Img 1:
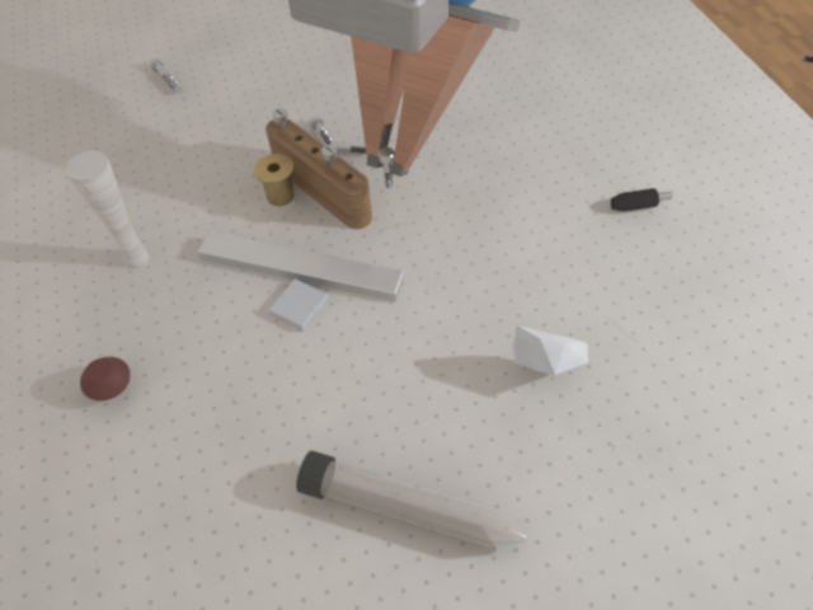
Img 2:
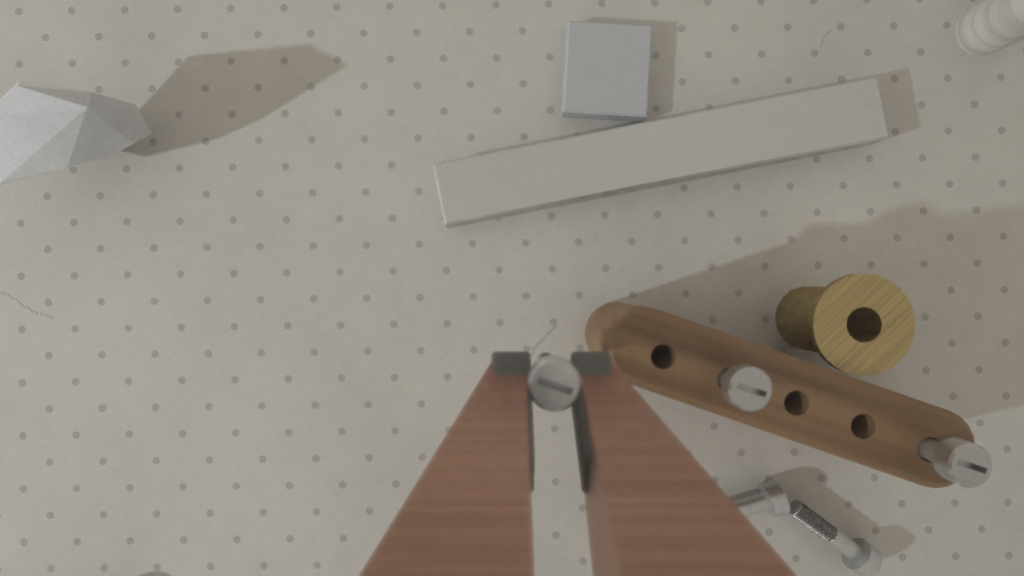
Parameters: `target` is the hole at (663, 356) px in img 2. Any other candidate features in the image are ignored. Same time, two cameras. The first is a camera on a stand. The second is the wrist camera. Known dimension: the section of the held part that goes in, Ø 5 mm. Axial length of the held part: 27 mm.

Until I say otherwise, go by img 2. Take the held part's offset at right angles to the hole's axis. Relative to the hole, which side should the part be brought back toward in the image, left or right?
Right

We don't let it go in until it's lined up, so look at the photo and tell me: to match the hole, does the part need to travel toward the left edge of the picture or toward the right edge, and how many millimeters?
Toward the right edge, 27.5 mm

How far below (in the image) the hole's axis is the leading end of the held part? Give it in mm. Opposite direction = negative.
1.0

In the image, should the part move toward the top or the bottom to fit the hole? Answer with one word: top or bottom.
top
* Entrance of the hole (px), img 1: [348, 176]
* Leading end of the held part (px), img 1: [388, 185]
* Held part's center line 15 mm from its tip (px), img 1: [387, 167]
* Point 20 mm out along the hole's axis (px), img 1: [345, 151]
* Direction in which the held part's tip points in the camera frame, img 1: [0.03, 0.58, 0.82]
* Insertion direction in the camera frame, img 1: [0.03, 0.58, 0.82]
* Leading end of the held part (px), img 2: [545, 362]
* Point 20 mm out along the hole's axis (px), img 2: [692, 371]
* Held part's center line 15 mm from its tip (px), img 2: [550, 374]
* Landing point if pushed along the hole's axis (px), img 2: [545, 361]
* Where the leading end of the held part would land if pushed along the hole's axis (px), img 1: [388, 189]
